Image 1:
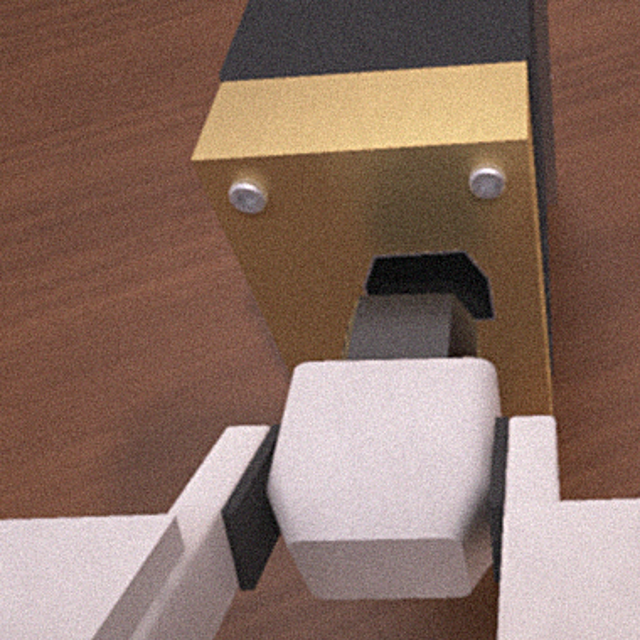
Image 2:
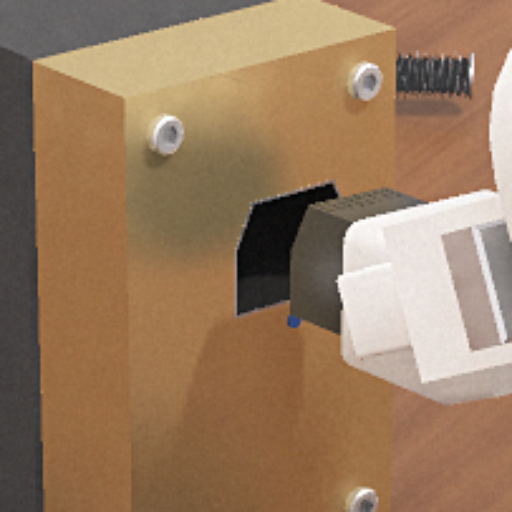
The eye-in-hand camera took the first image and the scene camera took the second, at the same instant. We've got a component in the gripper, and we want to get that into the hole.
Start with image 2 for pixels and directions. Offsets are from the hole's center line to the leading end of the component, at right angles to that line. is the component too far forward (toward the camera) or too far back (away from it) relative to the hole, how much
too far forward, 2.2 mm

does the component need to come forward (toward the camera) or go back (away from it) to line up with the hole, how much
back, 2.2 mm

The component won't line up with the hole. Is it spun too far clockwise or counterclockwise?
It's spun 2° too far clockwise.

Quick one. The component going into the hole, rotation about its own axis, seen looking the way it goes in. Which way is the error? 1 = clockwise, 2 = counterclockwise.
1
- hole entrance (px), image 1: (427, 289)
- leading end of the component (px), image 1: (413, 328)
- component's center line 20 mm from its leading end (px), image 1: (398, 448)
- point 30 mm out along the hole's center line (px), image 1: (412, 459)
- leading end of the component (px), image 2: (345, 247)
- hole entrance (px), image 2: (293, 246)
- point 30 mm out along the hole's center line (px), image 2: (457, 315)
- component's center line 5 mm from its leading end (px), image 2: (372, 258)
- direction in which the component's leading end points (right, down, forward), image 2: [-0.67, -0.32, 0.67]
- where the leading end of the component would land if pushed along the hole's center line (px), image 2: (288, 224)
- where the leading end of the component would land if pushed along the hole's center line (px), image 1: (418, 274)

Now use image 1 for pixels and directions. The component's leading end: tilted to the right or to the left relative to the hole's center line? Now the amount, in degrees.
1 deg right
